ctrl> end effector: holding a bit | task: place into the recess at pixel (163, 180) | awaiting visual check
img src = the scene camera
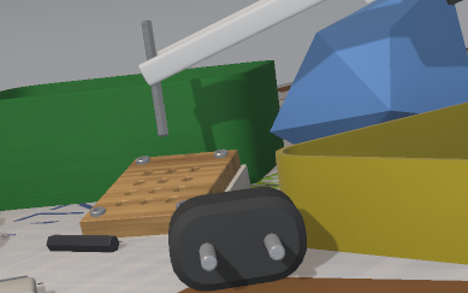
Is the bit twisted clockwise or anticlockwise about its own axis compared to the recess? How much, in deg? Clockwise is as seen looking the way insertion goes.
Unclear from this view: somewhere between 37 degrees clockwise and 13 degrees anticlockwise. A closer look or another angle would help.

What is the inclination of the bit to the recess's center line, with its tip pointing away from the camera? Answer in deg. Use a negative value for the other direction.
-29

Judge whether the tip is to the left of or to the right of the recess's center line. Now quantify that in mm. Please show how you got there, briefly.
Tip at (163, 135), recess at (163, 180)
Gap along the axis ≈ 19.1 mm
Pushed straight in, it lands at (173, 179)
Its miss has a component of 10.0 px to the right
Scale that way ≈ 2.53 px/mm
Offset = 10.0 / 2.53 = 4.0 mm
Final answer: Right, 4.0 mm

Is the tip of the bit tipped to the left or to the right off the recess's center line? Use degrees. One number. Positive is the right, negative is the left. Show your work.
Tip at (163, 135)
30 mm back along its center line: (152, 63)
If it were straight, that would be at (147, 64)
The difference has a component of 5.4 px to the right
At about 2.57 px/mm, that's 5.4 / 2.57 = 2.1 mm
Its back end leans asin(2.1 / 30) = 4° that way, so its tip points to the left
Final answer: -4

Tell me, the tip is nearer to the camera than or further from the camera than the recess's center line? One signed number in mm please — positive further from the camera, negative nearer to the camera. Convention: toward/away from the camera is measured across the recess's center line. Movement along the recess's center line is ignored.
-1.7

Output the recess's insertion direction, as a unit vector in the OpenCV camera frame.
[0.15, 0.95, 0.29]

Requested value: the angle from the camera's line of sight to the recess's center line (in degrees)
69 degrees

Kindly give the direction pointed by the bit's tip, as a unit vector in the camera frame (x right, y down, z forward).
[0.19, 0.96, -0.22]

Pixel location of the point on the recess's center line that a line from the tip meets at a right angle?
(153, 136)
